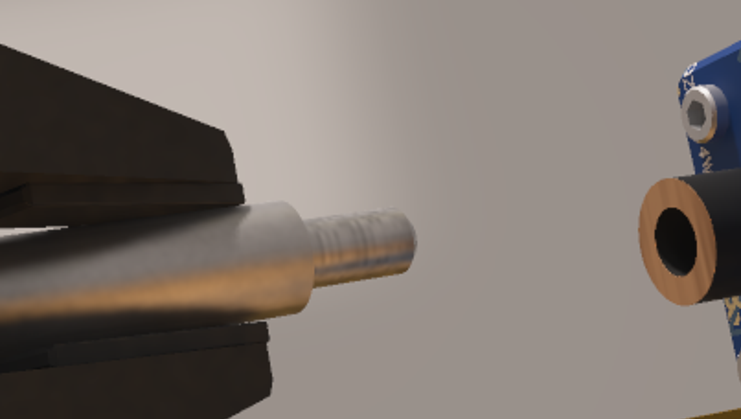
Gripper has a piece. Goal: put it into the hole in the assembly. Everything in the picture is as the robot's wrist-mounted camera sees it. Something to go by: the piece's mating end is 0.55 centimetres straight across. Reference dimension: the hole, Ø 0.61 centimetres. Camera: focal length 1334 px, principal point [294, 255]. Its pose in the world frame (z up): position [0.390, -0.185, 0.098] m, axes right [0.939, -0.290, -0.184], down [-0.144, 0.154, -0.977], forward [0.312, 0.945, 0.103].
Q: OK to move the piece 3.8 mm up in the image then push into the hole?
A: Not yet. That move goes the wrong way. Tilt the piece's tail end 10° farther from the camera, pivoting on its leading end. Move the piece 3.8 mm down in the image. Then push it straight in.
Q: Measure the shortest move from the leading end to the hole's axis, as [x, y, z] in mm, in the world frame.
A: [0.0, -0.1, -3.9]
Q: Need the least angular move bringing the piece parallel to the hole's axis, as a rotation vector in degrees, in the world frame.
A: [0, 1, -10]
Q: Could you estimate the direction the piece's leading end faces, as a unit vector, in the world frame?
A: [0.99, 0.17, 0.02]
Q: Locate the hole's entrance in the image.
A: [675, 242]
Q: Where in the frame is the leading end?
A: [403, 239]
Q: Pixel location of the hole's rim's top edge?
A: [670, 207]
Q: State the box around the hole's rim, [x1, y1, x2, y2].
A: [655, 207, 697, 276]
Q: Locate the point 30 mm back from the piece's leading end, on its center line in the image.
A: [50, 293]
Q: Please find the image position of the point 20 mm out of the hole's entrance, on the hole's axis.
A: [469, 276]
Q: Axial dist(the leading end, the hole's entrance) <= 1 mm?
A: no
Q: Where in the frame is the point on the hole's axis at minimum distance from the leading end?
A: [413, 285]
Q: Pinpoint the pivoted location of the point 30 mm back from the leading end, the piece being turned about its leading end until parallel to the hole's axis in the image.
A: [35, 296]
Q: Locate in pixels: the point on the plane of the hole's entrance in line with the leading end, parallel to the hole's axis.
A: [665, 199]
